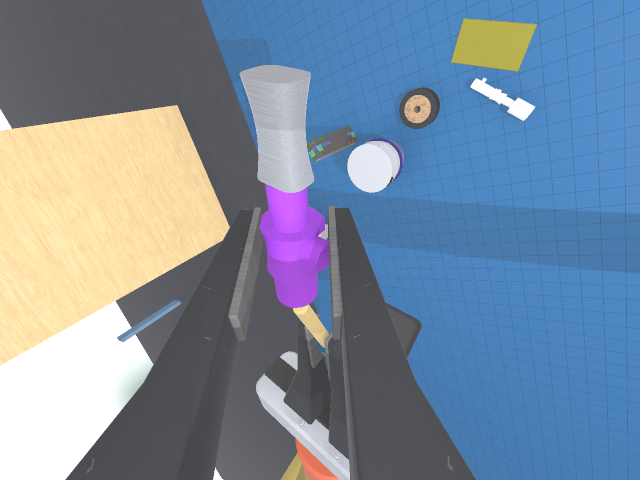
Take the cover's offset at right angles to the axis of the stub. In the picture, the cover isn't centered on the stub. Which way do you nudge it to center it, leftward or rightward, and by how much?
Leftward, 3.3 mm
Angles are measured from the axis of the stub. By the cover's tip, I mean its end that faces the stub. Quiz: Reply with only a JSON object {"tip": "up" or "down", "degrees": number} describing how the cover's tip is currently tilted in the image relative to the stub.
{"tip": "down", "degrees": 12}
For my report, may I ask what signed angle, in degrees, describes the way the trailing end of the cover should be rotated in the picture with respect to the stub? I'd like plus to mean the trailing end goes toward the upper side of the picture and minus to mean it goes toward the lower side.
-12°
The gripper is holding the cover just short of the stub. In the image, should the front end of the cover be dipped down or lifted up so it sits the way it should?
up
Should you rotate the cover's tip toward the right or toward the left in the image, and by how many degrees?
Toward the right, 13°
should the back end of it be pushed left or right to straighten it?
left
